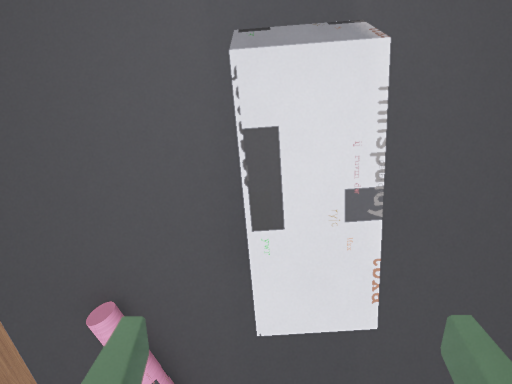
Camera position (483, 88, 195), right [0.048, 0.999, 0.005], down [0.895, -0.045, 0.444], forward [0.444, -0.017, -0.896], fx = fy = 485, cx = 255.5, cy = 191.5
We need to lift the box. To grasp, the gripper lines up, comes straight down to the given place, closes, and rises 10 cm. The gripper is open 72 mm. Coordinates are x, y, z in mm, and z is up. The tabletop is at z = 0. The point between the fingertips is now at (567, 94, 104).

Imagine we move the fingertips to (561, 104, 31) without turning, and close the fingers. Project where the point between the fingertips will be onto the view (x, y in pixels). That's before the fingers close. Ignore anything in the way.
(306, 182)

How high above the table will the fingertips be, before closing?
31 mm

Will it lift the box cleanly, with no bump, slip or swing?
Yes.
